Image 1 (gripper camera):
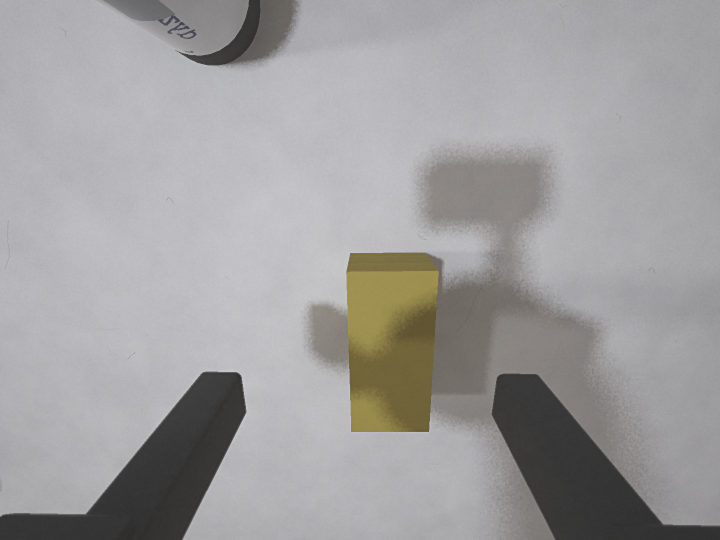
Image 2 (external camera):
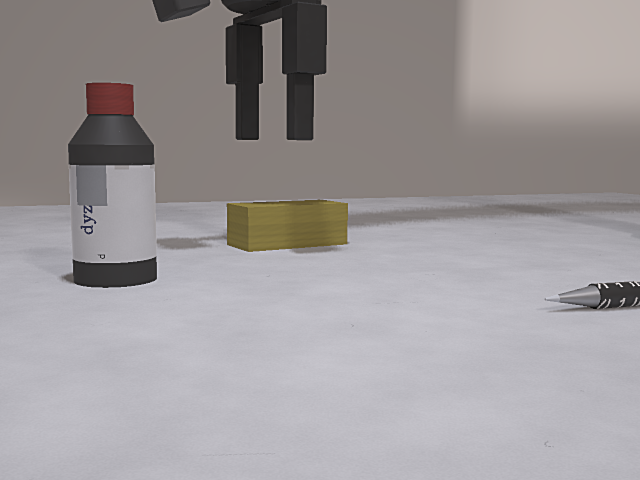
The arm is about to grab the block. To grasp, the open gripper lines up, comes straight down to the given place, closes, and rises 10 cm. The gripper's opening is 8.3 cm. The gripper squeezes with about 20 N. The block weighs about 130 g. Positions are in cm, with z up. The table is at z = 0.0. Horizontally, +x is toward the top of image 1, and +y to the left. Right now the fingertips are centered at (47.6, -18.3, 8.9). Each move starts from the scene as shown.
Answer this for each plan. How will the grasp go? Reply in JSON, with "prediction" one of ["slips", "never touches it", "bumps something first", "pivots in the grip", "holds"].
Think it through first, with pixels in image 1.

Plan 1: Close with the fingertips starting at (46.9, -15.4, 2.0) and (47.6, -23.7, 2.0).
Open fingertips: (314, 318) and (466, 308)
Their height above the table: 2.0 cm
Way in: clear.
The fingers overlap it by 1.6 cm from their tips.
Width at the pads: 4.3 cm
Once gripped, the pads press on it head-on.
Weight: about 130 g
Center of mass: (388, 340), 1.8 cm horizontally from the middle of where it's gripped
The pads can hold that.
Answer: {"prediction": "holds"}

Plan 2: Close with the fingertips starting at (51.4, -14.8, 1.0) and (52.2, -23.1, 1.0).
Open fingertips: (303, 235) and (459, 220)
Their height above the table: 1.0 cm
Way in: clear.
Between the pads: nothing. They close 0.6 cm to the side of it.
Answer: {"prediction": "never touches it"}

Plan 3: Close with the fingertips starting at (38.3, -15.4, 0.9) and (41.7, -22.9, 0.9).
Open fingertips: (323, 429) and (440, 387)
Their height above the table: 0.9 cm
Way in: clear.
The fingers overlap it by 2.7 cm from their tips.
They meet a corner or a slope.
That's too steep for friction to hold.
Answer: {"prediction": "slips"}

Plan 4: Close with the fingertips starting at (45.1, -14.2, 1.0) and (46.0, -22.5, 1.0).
Open fingertips: (299, 338) and (438, 327)
Their height above the table: 1.0 cm
Way in: clear.
The fingers overlap it by 2.6 cm from their tips.
Width at the pads: 4.3 cm
Once gripped, the pads press on it head-on.
Weight: about 130 g
Center of mass: (388, 340), 0.2 cm horizontally from the middle of where it's gripped
The pads can hold that.
Answer: {"prediction": "holds"}

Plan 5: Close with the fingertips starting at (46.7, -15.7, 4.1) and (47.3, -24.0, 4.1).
Open fingertips: (315, 342) and (486, 331)
Their height above the table: 4.1 cm
Way in: clear.
Between the pads: nothing. They close 0.5 cm short of it.
Answer: {"prediction": "never touches it"}
